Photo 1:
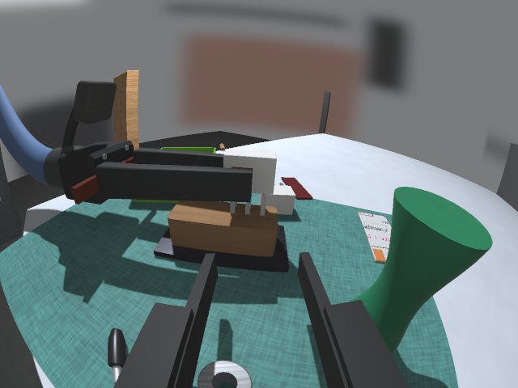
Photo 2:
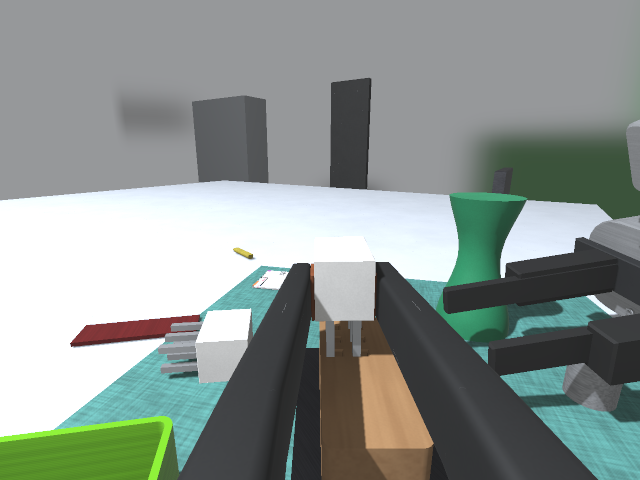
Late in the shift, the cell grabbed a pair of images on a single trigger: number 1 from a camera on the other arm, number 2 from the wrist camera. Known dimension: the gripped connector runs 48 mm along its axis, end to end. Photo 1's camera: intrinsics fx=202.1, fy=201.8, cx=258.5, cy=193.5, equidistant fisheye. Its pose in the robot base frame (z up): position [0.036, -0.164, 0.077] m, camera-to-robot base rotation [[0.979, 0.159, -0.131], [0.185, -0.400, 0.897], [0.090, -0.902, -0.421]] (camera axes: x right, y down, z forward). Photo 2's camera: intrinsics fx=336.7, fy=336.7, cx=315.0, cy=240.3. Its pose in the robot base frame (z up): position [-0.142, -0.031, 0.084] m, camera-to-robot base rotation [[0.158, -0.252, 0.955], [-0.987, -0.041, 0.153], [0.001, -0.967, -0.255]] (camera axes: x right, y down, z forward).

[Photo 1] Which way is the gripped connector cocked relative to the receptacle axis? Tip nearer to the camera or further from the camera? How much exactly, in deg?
1° nearer
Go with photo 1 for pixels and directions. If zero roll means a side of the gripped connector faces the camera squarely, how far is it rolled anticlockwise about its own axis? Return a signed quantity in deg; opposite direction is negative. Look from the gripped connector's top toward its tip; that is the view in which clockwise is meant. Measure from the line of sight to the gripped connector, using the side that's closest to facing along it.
-3
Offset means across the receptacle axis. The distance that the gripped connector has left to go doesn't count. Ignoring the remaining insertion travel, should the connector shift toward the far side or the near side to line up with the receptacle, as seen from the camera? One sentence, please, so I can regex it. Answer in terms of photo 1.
It should shift toward the near side.
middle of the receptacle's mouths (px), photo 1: [250, 212]
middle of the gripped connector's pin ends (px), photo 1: [248, 209]
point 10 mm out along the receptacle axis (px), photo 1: [250, 201]
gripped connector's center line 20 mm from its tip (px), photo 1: [249, 187]
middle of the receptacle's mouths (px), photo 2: [347, 339]
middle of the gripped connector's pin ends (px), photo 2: [341, 339]
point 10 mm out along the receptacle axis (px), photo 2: [348, 321]
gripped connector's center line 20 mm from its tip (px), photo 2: [341, 303]
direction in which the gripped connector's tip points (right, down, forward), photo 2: [0.02, 0.96, 0.28]
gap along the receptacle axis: 0.6 mm
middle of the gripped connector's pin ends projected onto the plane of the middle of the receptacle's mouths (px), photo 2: [341, 341]
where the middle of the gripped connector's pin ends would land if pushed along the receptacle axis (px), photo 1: [248, 210]
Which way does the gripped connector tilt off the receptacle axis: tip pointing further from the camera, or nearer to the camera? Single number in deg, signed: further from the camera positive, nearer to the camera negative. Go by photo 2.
1
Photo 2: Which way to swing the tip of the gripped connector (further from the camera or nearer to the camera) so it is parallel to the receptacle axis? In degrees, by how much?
1° nearer
